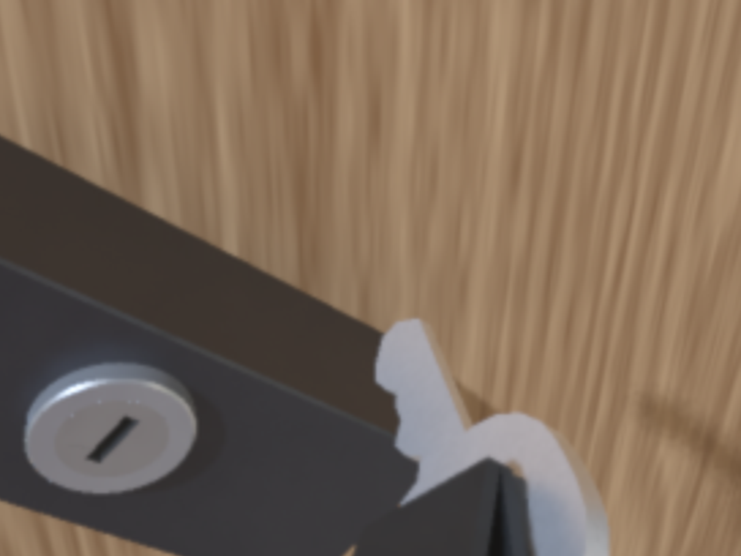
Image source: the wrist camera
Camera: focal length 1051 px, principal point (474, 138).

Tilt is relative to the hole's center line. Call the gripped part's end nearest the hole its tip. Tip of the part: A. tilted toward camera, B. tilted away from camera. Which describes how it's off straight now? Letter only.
B
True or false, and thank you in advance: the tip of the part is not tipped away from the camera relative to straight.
False
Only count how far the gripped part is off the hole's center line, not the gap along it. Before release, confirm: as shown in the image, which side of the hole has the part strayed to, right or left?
Right
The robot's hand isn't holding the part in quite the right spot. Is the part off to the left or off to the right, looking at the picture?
It's off to the right.
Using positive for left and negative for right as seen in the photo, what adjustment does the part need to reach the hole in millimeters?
+36.2 mm
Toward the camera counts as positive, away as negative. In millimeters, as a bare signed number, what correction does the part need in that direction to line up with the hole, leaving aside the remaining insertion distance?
-24.1
